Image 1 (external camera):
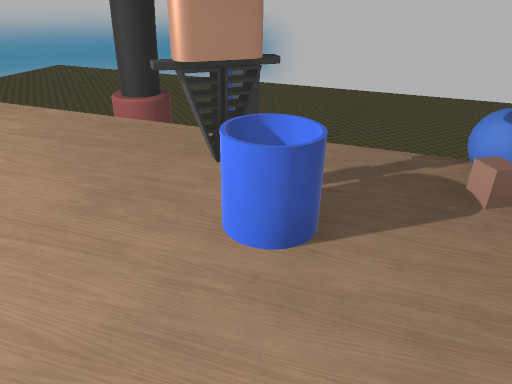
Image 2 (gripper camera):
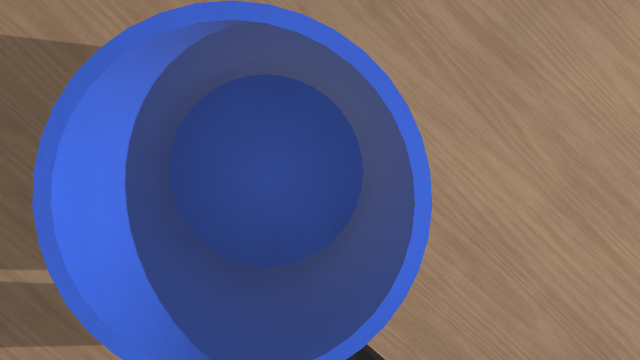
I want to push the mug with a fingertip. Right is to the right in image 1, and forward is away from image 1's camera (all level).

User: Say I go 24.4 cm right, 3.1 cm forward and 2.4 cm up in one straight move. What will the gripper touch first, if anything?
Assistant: The mug
